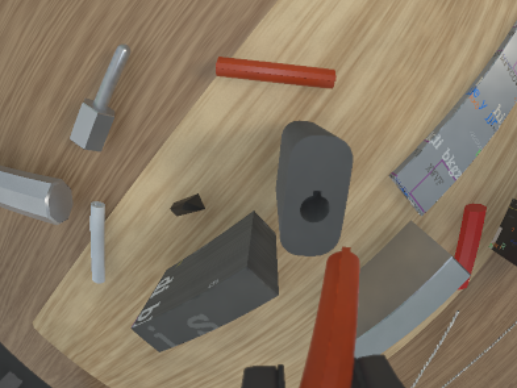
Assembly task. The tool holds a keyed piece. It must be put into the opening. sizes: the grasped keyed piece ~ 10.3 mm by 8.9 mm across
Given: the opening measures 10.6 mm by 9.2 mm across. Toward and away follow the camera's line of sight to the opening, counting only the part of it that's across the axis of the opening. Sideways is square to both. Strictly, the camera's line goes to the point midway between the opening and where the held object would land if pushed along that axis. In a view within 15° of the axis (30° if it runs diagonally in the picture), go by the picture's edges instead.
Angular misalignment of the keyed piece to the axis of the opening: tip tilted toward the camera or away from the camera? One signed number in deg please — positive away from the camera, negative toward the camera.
-3
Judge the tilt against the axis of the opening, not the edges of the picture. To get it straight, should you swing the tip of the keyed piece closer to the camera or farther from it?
farther
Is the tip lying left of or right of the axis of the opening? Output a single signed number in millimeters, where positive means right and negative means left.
1
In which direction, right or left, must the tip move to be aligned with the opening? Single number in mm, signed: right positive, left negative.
-1
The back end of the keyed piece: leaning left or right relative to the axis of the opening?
Left
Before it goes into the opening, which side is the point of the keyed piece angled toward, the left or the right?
It's angled toward the right.
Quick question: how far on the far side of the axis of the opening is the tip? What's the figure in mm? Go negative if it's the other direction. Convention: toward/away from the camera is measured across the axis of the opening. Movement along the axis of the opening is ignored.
11
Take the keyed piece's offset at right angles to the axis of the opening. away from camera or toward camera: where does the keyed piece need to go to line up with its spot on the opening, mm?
toward camera, 11 mm
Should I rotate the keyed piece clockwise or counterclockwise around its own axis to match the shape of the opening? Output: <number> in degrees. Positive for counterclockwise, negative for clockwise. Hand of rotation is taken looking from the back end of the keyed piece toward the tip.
-3
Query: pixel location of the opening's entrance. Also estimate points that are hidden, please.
(315, 209)
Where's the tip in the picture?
(342, 263)
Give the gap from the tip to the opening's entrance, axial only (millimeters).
17 mm
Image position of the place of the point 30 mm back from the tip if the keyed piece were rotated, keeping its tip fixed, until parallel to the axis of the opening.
(376, 340)
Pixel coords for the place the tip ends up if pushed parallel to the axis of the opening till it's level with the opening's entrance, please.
(330, 236)
